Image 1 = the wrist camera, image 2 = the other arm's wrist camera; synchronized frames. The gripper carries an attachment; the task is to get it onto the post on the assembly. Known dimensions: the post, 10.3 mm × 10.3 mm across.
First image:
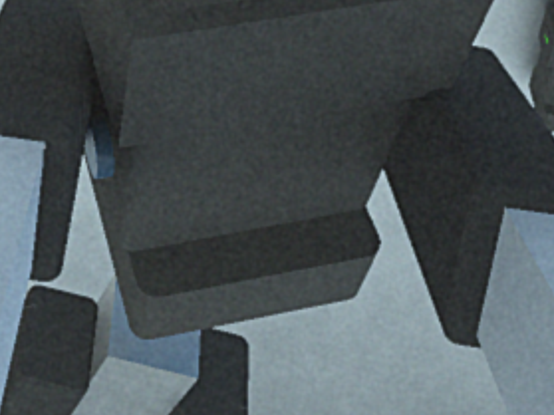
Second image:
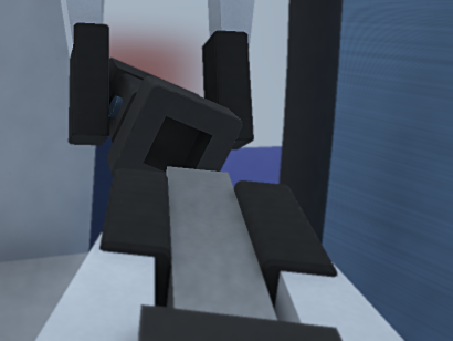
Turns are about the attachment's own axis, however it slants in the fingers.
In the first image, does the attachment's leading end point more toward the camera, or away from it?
away
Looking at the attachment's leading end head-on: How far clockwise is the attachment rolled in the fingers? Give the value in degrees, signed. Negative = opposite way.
+20
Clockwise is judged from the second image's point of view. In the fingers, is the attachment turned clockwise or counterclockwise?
clockwise
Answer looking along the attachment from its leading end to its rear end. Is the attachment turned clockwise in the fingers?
yes
